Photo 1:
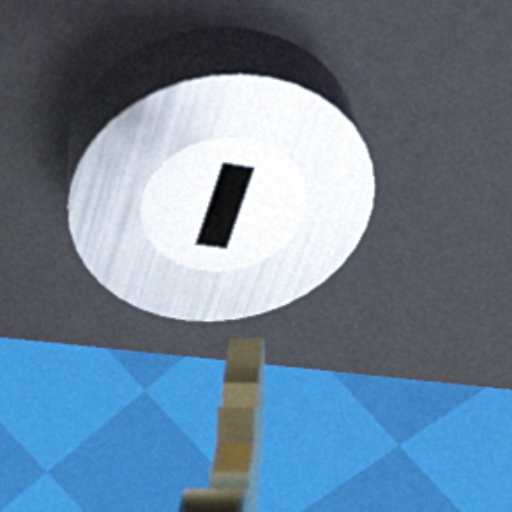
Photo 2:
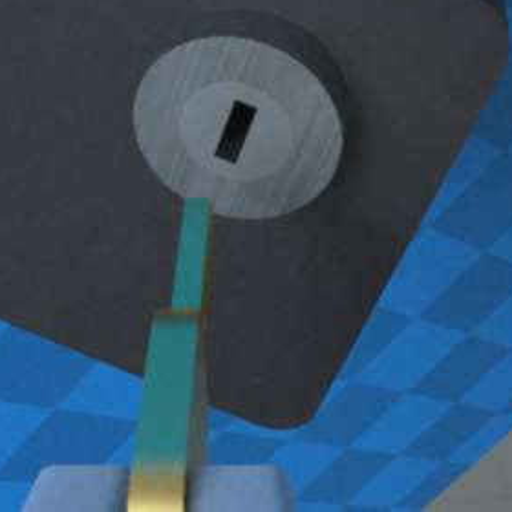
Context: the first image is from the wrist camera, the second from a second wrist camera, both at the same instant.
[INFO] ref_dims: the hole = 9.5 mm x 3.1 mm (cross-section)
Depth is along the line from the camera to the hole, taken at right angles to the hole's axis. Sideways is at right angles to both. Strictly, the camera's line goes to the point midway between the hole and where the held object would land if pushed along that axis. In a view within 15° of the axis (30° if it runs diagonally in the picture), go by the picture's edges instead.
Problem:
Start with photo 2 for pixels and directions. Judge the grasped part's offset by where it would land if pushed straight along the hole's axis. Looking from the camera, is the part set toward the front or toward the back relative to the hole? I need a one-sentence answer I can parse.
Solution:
It is set toward the front.
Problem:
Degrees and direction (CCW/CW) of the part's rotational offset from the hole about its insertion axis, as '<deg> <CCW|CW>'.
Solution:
18 CCW
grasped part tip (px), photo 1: (247,351)
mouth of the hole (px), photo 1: (224,206)
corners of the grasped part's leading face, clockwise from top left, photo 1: (230,337), (263,337), (265,364), (232,364)
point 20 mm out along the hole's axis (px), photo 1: (254,365)
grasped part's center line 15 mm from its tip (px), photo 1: (232,501)
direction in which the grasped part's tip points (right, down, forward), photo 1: [0.00, -0.48, 0.88]
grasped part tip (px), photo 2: (201,210)
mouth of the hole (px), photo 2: (235,132)
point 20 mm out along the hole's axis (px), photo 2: (193,232)
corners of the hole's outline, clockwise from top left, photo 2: (235,98), (258,107), (235,164), (213,155)
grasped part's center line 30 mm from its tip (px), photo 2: (175,467)
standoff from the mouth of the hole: 17 mm
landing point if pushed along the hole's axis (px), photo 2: (237,126)
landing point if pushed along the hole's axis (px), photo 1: (222,214)
